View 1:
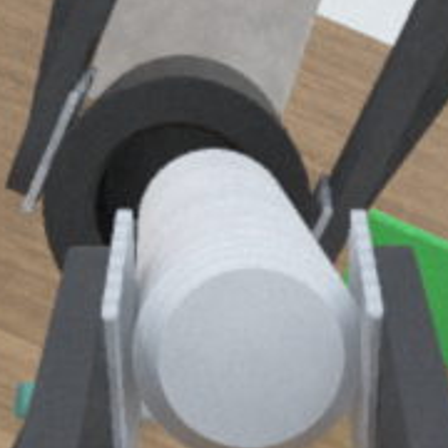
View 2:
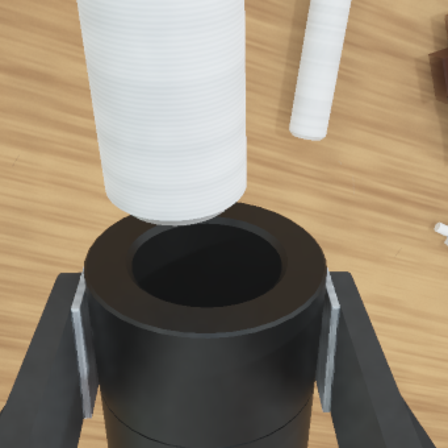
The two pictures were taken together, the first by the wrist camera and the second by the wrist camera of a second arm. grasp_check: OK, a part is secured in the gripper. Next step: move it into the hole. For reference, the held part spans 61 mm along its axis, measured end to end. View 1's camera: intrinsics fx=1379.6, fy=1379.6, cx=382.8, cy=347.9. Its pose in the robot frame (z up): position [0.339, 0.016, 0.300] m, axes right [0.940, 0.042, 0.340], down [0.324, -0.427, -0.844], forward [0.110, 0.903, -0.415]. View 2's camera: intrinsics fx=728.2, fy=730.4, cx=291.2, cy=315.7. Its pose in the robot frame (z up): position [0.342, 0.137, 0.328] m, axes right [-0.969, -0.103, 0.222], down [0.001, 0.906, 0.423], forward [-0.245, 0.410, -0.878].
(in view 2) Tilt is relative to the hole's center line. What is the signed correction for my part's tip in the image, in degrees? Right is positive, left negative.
-2°
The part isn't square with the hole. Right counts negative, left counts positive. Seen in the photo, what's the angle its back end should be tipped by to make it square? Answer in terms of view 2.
-2°
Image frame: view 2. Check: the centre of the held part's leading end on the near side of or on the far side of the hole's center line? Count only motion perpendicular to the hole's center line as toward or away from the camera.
near side
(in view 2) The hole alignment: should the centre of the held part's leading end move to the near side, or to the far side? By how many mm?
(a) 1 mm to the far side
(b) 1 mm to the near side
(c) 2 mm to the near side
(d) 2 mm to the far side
d
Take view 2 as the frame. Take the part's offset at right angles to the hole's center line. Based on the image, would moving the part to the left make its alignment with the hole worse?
Yes
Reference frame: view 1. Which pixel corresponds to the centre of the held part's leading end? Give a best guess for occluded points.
[214, 222]
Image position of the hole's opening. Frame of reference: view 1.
[179, 212]
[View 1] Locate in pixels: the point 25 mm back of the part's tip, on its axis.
[225, 264]
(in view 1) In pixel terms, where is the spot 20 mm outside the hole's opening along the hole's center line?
[175, 242]
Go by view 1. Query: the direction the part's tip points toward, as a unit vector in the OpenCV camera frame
[-0.16, -0.25, 0.96]
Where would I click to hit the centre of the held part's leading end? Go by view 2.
[177, 196]
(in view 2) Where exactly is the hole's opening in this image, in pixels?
[207, 258]
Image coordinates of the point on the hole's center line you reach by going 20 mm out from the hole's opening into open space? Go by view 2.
[205, 114]
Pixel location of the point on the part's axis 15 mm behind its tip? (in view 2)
[168, 75]
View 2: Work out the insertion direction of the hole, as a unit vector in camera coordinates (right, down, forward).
[-0.06, 0.78, 0.62]
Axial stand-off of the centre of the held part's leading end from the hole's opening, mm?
11 mm
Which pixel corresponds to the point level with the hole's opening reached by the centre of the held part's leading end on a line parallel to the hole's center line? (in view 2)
[180, 267]
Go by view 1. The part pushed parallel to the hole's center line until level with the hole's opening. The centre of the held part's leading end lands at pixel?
[213, 207]
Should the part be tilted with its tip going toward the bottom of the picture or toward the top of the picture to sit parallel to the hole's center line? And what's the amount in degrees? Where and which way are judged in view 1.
0°
